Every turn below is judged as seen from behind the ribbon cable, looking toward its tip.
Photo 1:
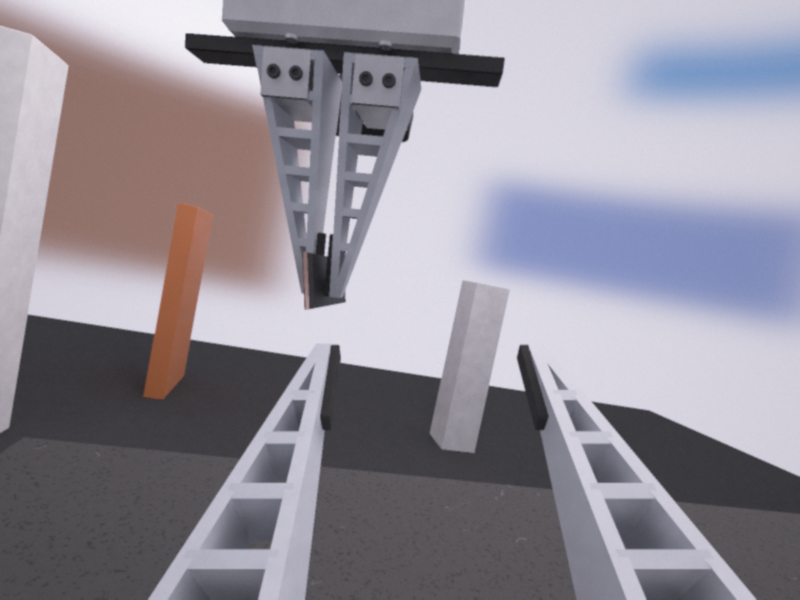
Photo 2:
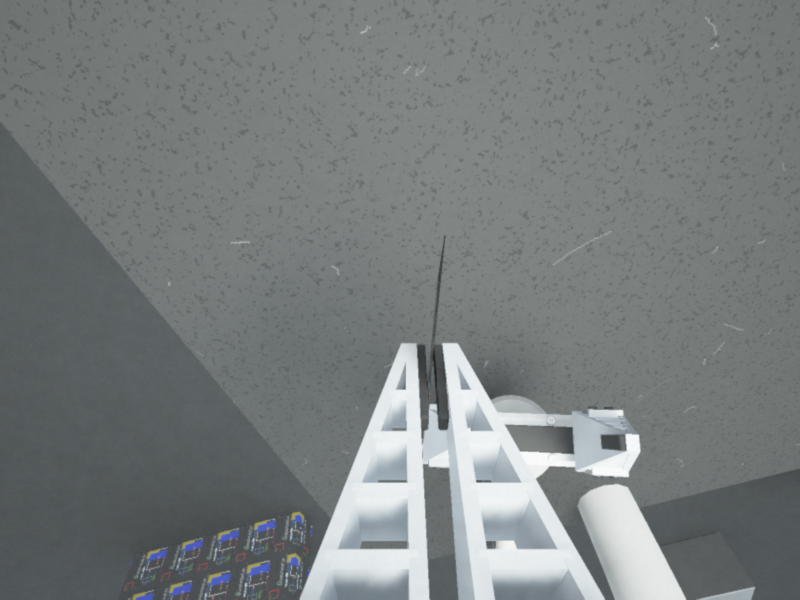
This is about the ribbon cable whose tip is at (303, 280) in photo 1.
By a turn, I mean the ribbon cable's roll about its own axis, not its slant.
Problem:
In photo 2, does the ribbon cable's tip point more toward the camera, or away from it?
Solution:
away

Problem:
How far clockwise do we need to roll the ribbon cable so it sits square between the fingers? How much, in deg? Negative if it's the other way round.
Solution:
-9
